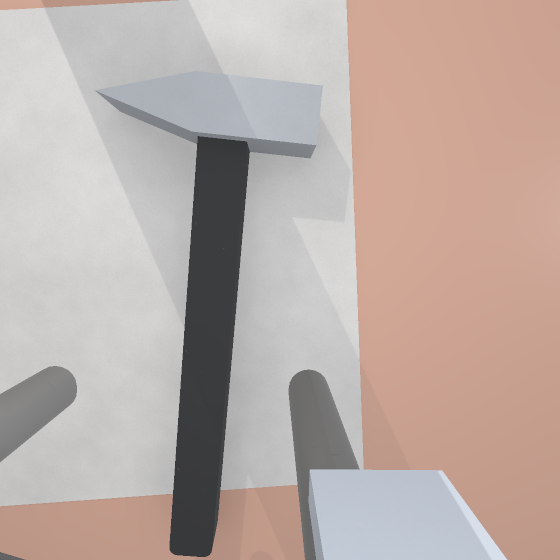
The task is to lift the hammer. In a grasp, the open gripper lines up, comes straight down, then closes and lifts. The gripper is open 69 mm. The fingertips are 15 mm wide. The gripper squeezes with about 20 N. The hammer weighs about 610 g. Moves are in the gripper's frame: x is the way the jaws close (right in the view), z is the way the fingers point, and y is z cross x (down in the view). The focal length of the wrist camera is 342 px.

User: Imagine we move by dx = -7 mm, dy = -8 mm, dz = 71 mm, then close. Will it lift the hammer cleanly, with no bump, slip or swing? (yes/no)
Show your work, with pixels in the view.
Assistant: Open fingertips: [138, 313] and [269, 316]
Their height above the table: 25 mm
Way in: clear.
Between the pads: nothing. They close 4 mm short of it.
Answer: no
